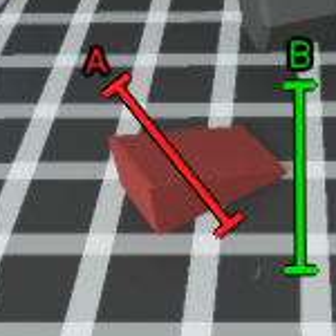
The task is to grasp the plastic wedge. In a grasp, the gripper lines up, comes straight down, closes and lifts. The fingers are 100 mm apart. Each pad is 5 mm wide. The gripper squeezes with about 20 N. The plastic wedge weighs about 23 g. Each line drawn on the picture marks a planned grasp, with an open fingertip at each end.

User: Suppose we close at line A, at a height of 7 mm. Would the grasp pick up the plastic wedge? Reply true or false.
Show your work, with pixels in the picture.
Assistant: Open fingertips: [116, 85] and [228, 225]
Way in: clear.
The fingers overlap it by 10 mm from their tips.
Width at the pads: 33 mm
Once gripped, the pads press on it head-on.
Weight: about 23 g
Center of mass: [184, 171], 1 mm horizontally from the middle of where it's gripped
The pads can hold that.
Answer: true
